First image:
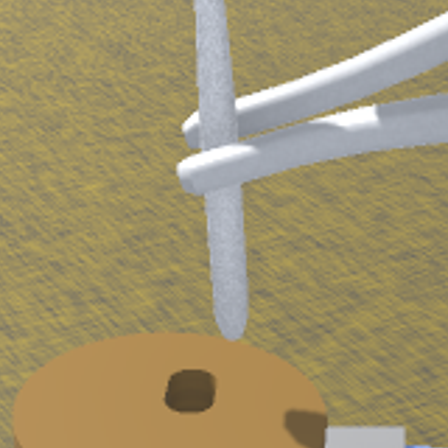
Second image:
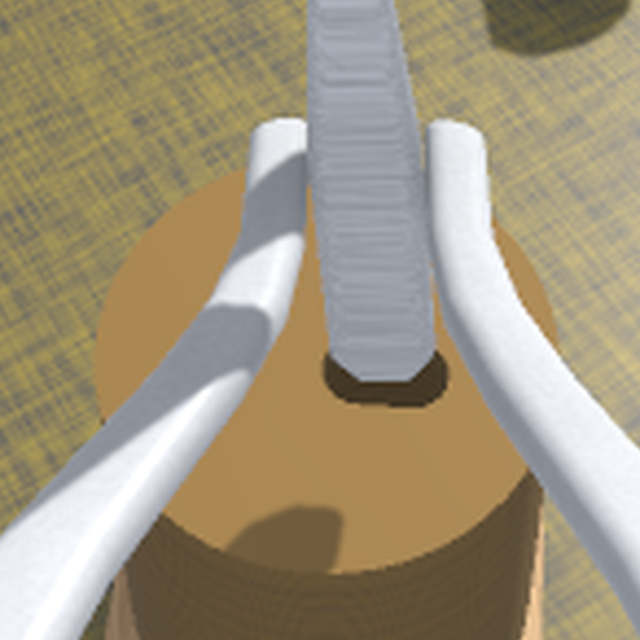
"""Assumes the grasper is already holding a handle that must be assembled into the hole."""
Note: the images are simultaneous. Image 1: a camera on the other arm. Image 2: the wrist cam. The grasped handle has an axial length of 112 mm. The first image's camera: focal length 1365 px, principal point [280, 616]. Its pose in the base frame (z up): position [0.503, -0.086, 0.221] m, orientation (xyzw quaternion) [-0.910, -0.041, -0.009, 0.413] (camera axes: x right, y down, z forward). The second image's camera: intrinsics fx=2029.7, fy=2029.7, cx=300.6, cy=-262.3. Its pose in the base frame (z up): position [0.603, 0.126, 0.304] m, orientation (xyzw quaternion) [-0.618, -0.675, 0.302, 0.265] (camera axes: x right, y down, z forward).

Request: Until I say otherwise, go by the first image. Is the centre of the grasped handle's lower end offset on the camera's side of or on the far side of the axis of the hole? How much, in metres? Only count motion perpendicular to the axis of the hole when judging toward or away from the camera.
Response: 0.000 m

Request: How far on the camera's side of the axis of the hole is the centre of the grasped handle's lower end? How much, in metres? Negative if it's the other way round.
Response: 0.000

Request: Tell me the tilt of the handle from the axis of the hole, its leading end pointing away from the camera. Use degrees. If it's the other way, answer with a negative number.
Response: 4

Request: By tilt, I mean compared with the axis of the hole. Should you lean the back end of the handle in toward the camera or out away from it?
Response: away

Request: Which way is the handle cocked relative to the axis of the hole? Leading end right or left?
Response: right

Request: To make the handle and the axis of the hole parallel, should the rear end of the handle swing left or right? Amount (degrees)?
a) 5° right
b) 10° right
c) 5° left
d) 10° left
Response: a

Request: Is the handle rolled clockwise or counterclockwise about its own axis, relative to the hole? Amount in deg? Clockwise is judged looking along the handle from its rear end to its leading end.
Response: counterclockwise, 4°
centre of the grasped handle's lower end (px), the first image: [233, 328]
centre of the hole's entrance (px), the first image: [191, 390]
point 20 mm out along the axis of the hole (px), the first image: [192, 287]
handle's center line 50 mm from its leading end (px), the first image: [211, 32]
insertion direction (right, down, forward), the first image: [-0.05, 0.75, 0.66]
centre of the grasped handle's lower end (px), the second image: [384, 368]
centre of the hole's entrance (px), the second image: [385, 371]
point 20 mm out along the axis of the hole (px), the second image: [387, 274]
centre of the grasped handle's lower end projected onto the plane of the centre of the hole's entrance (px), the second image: [383, 428]
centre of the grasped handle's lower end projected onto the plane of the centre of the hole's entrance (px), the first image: [231, 393]
